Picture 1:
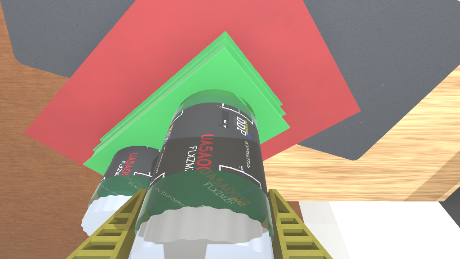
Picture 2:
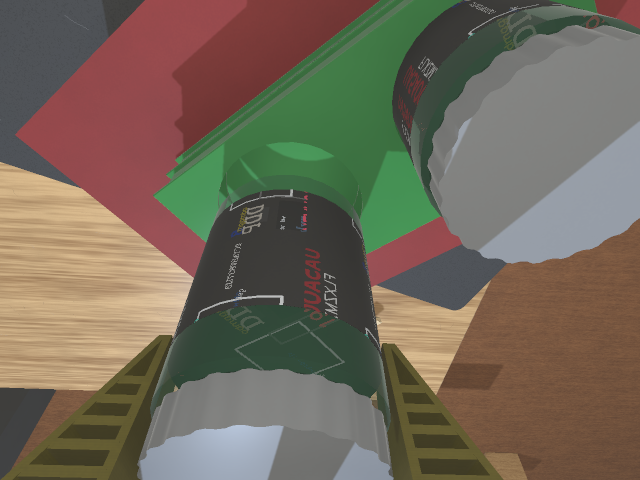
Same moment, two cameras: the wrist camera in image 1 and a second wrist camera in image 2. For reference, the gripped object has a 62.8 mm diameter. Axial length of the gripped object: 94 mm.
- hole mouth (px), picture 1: x=215, y=124
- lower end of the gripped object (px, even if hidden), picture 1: x=214, y=130
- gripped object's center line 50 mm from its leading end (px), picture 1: x=209, y=185
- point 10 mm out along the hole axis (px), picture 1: x=215, y=132
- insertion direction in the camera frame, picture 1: [0.00, -0.64, 0.77]
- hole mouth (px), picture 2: x=290, y=209
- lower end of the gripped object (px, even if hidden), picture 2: x=288, y=237
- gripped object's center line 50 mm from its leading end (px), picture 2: x=280, y=332
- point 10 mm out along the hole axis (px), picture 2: x=289, y=222
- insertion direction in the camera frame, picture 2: [0.00, -0.62, 0.79]
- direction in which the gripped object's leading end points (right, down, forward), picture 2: [0.00, -0.63, 0.78]
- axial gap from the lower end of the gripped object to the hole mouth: 13 mm
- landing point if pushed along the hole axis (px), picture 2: x=290, y=219
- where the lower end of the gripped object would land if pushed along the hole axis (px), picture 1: x=215, y=119
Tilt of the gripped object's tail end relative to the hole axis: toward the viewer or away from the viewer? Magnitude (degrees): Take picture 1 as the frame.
toward, 1 degree
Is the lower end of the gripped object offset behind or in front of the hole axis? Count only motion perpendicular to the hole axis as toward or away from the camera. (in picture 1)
in front
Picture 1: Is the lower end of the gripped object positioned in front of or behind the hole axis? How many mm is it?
in front, 5 mm
